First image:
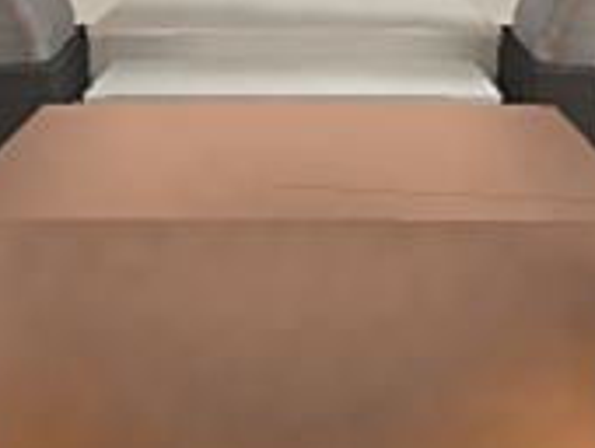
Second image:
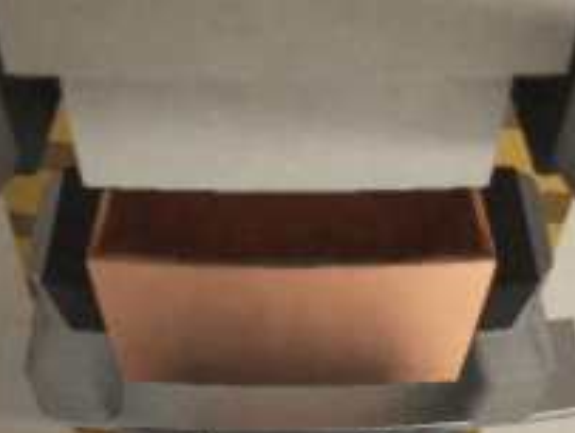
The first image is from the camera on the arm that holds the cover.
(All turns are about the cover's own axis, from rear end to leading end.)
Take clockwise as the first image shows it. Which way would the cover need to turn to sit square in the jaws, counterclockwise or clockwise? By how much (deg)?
0 degrees
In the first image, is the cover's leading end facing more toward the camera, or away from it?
away
